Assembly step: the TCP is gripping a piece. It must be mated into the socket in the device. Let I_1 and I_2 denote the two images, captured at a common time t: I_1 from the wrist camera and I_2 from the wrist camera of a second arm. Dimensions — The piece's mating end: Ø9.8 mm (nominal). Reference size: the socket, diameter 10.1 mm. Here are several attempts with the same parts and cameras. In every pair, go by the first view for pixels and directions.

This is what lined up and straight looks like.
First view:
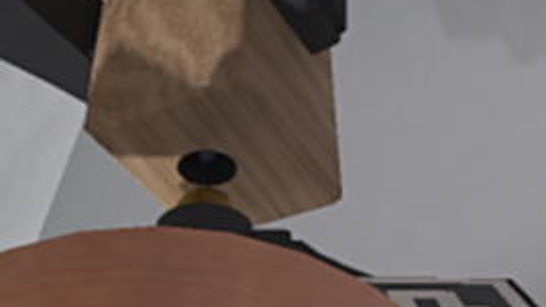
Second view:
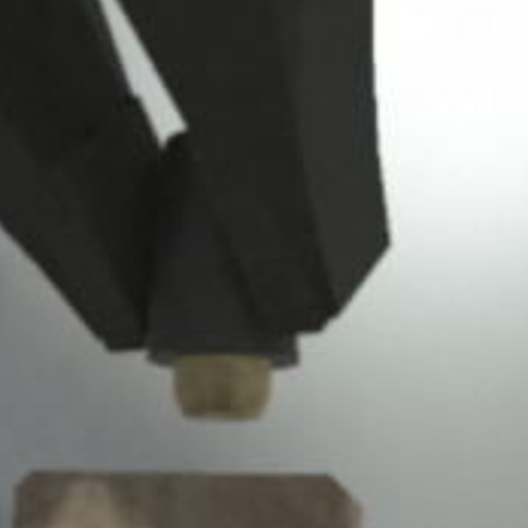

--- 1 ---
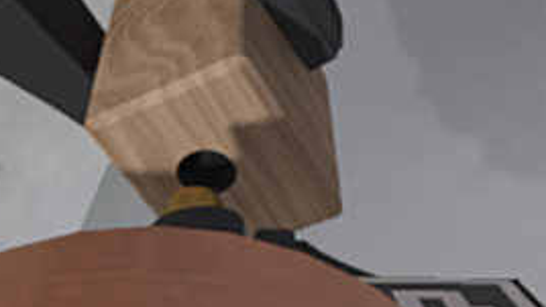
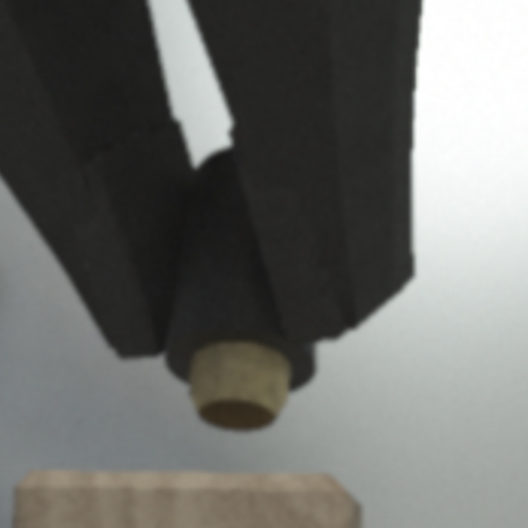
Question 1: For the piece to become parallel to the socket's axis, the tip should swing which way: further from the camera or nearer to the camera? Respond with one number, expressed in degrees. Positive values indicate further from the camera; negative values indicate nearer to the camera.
+16

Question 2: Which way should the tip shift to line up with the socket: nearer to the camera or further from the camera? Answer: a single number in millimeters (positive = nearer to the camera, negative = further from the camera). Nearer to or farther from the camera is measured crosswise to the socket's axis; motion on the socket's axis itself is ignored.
-0.1
